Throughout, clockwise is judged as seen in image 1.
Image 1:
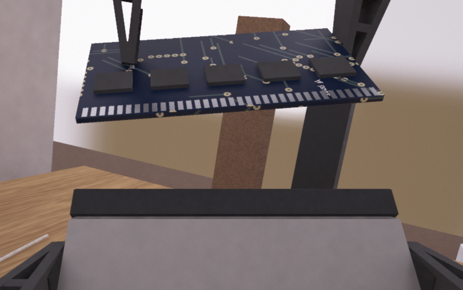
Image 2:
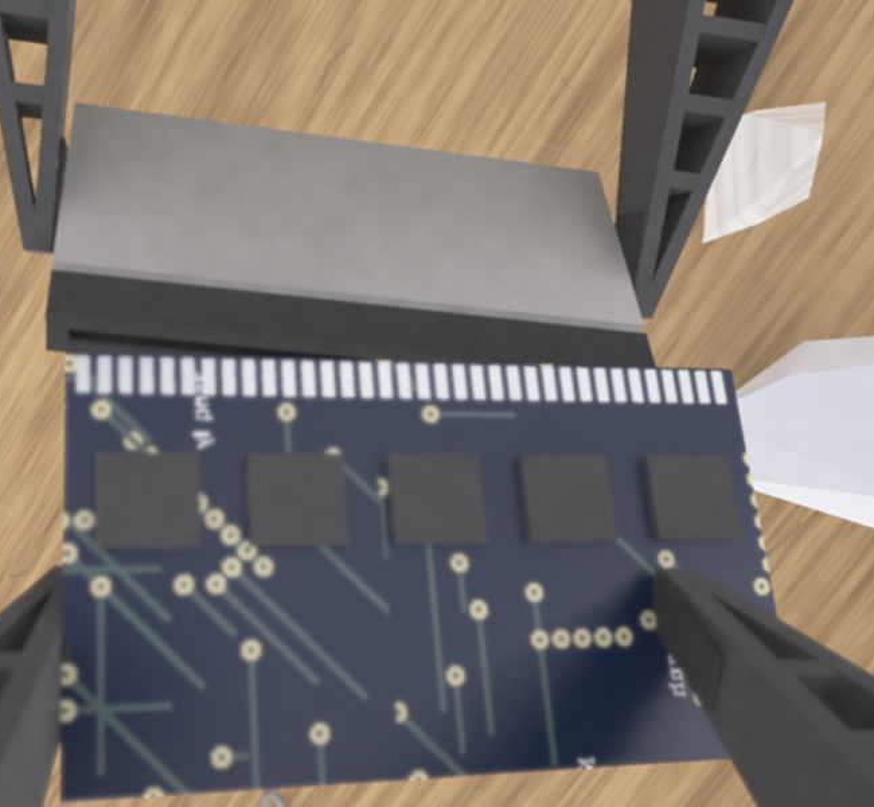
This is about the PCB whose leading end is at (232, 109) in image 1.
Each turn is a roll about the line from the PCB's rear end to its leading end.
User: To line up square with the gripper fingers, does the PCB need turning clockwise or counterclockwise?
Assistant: Clockwise
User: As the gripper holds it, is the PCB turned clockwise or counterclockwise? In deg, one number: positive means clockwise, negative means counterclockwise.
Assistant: -12
